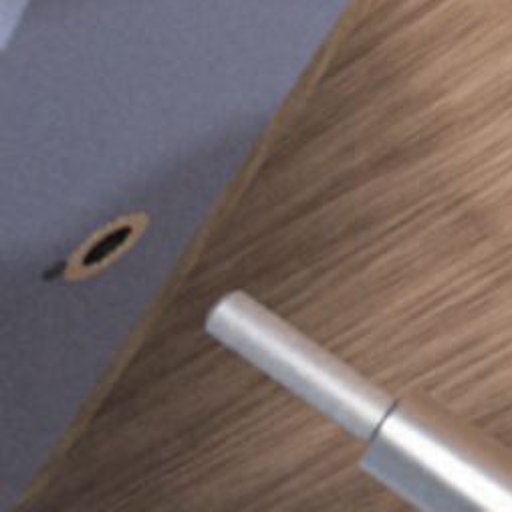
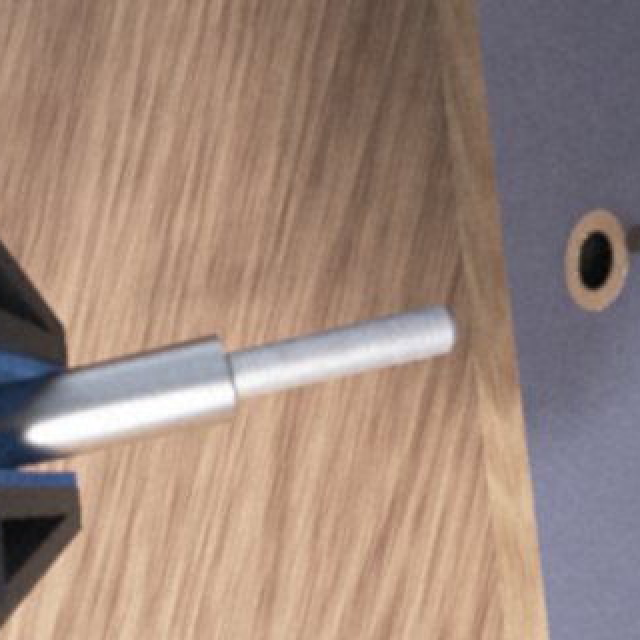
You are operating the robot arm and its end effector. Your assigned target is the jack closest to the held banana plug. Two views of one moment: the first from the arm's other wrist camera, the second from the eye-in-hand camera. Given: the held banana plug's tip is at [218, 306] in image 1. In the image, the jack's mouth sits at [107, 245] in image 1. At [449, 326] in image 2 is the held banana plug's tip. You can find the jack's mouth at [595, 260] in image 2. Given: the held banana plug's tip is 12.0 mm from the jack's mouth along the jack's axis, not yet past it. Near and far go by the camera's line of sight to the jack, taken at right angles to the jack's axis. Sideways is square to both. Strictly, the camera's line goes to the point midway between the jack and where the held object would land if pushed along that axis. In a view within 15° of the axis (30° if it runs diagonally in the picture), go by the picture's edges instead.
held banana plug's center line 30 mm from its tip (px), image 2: [82, 410]
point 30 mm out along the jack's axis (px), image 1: [342, 482]
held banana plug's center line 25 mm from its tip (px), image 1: [455, 472]
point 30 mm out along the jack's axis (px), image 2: [216, 297]
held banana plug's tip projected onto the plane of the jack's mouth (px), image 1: [125, 214]
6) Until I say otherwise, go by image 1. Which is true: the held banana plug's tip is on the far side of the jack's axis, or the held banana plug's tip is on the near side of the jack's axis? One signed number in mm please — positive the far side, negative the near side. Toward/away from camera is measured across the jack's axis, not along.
-3.3
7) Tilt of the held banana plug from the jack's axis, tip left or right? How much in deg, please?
left, 8°
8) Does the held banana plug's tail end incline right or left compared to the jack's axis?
right
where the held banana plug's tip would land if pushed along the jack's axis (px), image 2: [603, 312]
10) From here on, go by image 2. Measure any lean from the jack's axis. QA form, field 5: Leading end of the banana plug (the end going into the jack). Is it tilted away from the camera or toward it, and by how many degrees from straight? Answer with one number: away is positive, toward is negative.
-3°
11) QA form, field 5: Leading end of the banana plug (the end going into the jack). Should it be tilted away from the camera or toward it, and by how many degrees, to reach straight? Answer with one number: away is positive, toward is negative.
3°
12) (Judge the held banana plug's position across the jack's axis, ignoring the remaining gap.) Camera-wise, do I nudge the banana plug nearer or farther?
farther
